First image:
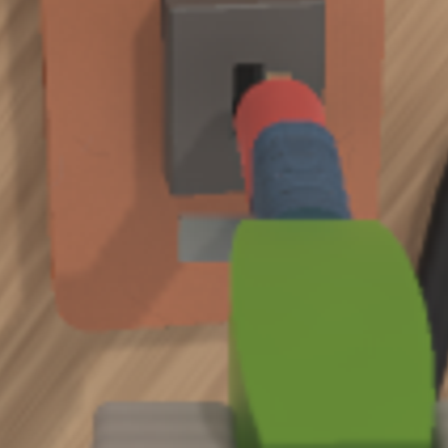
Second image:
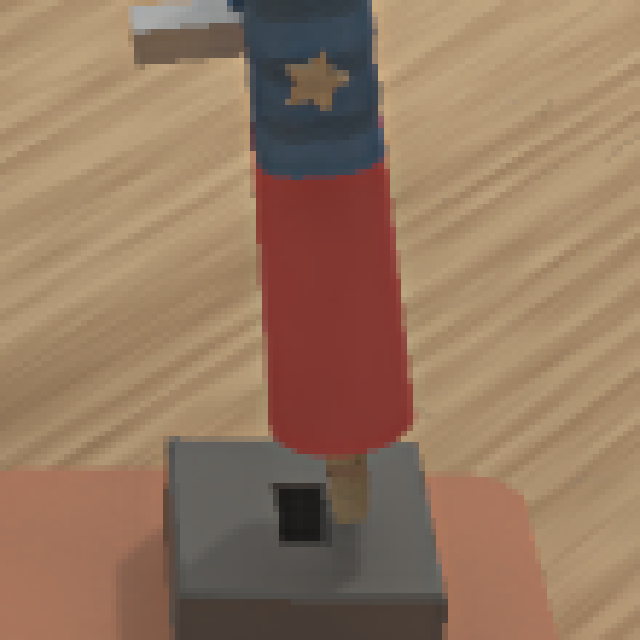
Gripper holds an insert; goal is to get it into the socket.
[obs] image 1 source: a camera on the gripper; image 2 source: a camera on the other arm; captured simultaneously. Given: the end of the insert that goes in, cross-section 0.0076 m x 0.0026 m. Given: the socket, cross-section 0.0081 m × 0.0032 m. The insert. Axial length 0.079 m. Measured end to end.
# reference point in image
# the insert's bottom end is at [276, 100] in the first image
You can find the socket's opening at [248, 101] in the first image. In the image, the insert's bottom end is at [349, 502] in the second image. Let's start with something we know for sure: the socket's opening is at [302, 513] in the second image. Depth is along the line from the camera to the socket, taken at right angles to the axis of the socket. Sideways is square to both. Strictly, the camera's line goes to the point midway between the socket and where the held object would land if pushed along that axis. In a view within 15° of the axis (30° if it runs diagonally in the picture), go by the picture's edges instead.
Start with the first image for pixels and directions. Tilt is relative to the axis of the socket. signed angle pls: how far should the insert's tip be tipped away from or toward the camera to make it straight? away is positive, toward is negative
-3°
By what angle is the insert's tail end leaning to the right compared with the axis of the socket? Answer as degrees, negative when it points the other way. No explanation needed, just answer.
-7
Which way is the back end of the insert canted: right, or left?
It's canted left.
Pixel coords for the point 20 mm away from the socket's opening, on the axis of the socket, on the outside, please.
[283, 175]
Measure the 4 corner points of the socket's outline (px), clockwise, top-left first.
[234, 66], [262, 65], [262, 134], [233, 136]
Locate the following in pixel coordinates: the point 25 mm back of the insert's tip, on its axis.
[291, 196]
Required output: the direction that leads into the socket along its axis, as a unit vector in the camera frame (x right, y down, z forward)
[-0.12, -0.37, 0.92]
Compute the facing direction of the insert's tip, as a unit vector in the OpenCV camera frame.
[0.01, -0.37, 0.93]
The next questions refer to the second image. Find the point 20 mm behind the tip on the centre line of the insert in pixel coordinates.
[324, 222]
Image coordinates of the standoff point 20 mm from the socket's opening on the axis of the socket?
[318, 233]
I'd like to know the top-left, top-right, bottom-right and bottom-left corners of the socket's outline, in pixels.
[275, 484], [322, 484], [331, 543], [282, 542]
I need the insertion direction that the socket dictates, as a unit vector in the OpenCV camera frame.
[-0.05, 0.87, 0.49]
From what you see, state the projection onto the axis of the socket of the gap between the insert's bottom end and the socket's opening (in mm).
0.8 mm
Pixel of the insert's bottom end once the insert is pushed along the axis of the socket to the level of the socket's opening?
[348, 512]
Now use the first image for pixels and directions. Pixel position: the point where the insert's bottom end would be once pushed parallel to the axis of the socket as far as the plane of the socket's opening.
[275, 97]
